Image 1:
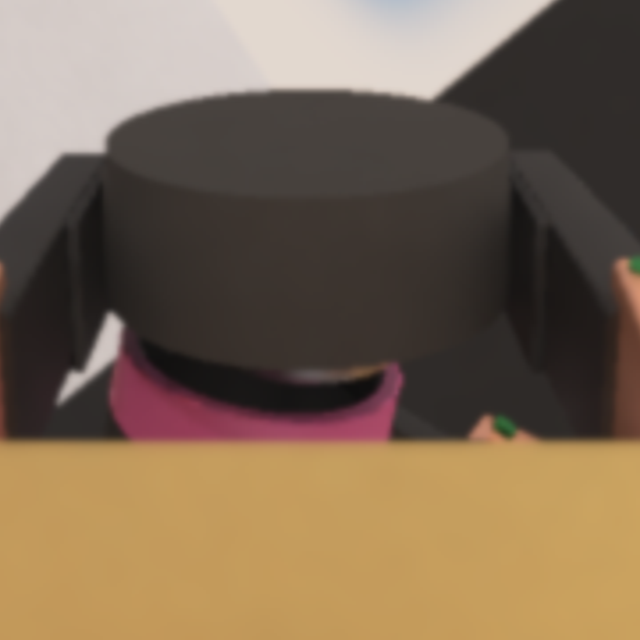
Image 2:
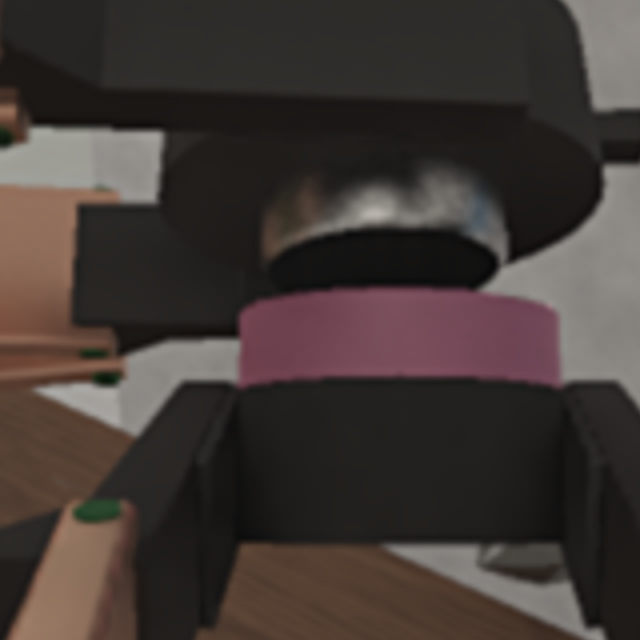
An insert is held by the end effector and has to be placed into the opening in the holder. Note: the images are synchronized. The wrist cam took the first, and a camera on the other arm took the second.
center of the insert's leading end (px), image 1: (306, 332)
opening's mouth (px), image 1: (261, 348)
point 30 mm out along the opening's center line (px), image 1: (296, 156)
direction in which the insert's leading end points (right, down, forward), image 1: [0.01, 0.98, 0.21]
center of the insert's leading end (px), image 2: (384, 271)
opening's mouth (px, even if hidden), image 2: (399, 316)
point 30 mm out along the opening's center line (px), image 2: (399, 99)
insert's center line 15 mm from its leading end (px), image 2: (380, 166)
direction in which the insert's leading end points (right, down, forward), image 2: [0.04, 0.93, -0.36]
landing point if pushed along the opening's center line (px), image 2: (384, 308)
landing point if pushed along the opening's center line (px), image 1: (301, 362)
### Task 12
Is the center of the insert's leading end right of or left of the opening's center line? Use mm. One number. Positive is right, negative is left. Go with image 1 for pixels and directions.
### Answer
+6.1
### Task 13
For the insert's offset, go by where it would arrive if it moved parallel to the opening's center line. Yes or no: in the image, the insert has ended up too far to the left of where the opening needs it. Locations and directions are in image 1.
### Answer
No
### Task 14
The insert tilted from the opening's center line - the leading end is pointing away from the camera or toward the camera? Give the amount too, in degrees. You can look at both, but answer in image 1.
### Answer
away, 2°
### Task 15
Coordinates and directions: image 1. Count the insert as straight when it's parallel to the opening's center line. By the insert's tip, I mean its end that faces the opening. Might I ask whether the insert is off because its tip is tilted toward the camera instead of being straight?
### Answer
No
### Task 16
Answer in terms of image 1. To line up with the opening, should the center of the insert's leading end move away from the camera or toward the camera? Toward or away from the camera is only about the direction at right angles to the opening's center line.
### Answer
away
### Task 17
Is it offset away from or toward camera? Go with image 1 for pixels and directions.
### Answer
Toward
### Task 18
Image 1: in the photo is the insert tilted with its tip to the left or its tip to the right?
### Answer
right
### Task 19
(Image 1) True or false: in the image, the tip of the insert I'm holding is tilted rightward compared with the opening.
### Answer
True
